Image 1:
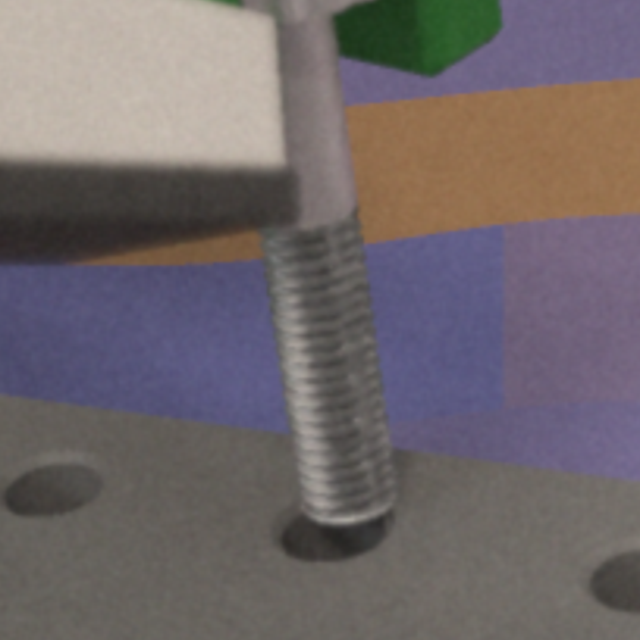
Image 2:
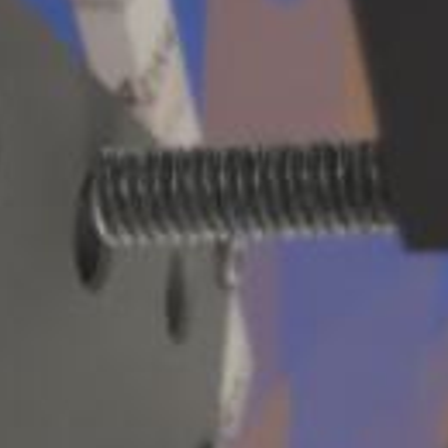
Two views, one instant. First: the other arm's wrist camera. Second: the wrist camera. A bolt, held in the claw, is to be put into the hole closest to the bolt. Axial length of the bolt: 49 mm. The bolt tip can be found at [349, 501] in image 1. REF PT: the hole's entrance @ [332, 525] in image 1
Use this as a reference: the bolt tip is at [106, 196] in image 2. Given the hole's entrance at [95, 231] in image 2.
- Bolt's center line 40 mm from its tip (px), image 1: [280, 27]
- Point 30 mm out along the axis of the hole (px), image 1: [281, 189]
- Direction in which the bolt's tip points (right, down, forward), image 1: [0.14, 0.88, 0.45]
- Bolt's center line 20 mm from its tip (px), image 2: [357, 185]
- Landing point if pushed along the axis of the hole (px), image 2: [100, 196]
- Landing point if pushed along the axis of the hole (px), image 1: [350, 506]
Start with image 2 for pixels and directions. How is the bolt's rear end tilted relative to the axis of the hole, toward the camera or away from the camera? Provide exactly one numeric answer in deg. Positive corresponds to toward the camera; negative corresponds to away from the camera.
1
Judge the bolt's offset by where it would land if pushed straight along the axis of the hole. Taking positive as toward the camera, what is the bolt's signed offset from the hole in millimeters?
-0.9 mm
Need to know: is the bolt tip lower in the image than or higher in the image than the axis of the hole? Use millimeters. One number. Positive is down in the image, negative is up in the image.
-2.7
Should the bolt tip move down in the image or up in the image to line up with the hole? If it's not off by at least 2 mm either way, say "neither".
Down
